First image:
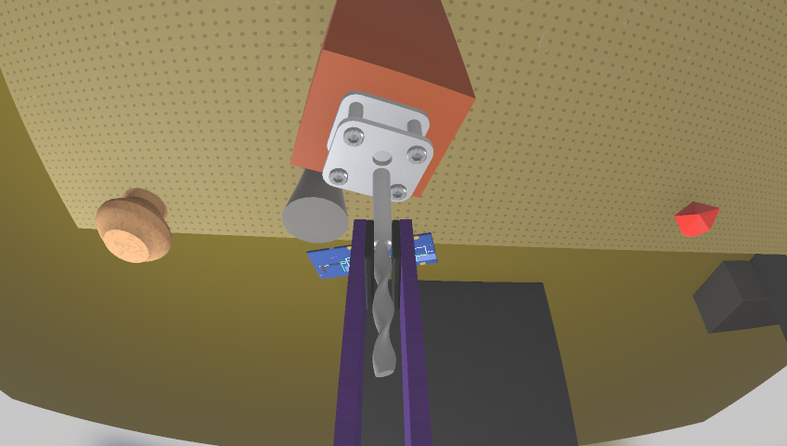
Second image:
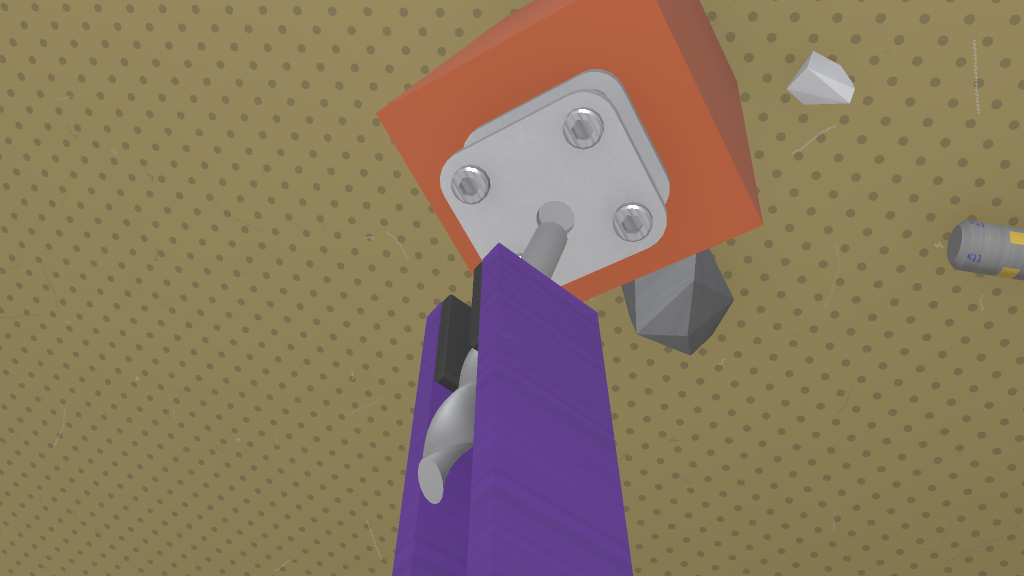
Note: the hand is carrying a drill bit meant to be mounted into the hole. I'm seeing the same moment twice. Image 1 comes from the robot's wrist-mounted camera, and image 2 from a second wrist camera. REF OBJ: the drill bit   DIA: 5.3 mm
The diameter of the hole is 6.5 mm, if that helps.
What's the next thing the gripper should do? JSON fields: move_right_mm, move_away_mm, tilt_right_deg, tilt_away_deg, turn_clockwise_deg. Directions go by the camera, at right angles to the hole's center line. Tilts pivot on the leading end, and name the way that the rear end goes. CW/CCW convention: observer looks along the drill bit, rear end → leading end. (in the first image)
{"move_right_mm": 0.3, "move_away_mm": 0.4, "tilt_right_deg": -1, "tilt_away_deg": -1, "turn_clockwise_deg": 0}
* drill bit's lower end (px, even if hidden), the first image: (381, 173)
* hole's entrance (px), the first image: (382, 158)
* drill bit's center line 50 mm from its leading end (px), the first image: (383, 314)
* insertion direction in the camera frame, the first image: [0.00, -0.75, 0.67]
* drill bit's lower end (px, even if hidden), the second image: (551, 236)
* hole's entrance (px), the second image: (555, 219)
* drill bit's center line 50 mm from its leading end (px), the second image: (471, 398)
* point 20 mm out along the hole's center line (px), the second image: (536, 265)
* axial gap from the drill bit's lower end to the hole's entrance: 7.9 mm
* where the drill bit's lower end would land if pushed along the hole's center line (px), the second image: (558, 219)
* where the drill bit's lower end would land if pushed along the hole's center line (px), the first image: (381, 157)
